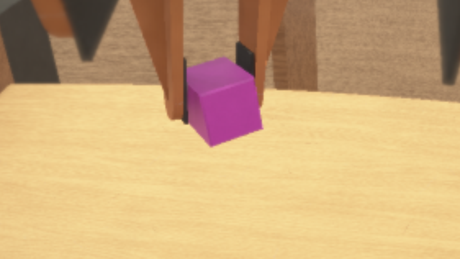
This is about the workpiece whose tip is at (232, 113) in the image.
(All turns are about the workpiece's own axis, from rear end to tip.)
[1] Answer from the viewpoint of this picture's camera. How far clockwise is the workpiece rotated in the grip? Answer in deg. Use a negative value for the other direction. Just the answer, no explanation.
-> -11
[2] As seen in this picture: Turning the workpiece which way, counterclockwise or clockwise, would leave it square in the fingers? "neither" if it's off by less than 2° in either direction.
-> clockwise
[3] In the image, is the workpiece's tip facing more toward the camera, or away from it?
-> toward
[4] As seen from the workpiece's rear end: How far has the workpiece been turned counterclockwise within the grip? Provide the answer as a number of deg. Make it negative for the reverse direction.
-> -11
